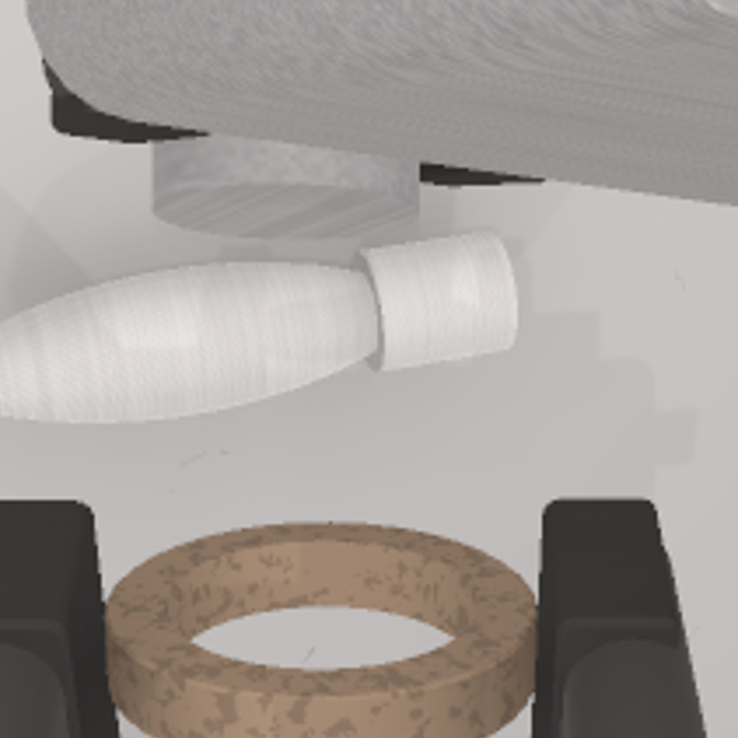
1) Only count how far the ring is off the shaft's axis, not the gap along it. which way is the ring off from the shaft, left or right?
right
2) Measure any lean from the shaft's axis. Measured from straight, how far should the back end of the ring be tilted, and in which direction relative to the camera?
24°, toward the camera
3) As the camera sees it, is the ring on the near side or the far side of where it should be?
the near side
